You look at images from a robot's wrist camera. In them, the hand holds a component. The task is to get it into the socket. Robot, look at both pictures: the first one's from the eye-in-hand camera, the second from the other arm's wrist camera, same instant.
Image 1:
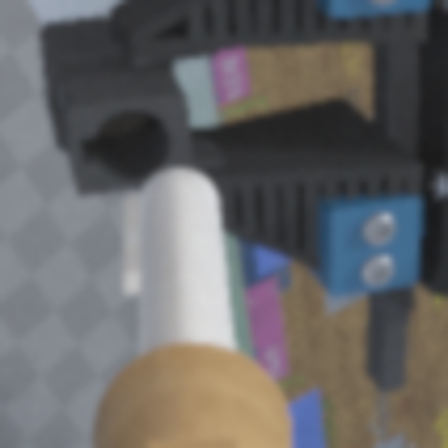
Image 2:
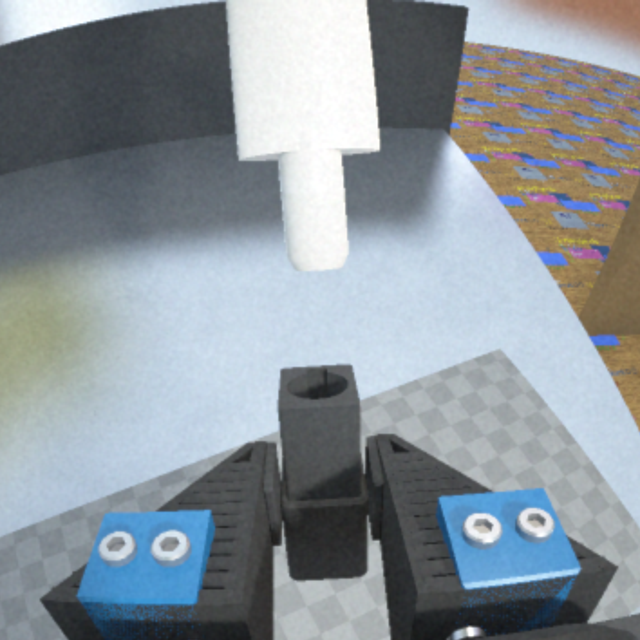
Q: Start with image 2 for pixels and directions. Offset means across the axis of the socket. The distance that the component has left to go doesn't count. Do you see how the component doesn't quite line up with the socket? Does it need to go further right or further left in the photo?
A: It needs to go further left.
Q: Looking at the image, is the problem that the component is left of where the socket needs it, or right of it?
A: It's right of it.
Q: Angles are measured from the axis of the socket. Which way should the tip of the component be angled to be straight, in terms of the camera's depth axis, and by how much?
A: Away from the camera, 8.2°
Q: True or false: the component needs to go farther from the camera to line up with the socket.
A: True
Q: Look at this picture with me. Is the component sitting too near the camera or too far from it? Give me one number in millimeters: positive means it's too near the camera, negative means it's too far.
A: +3.1 mm
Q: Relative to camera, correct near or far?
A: Far
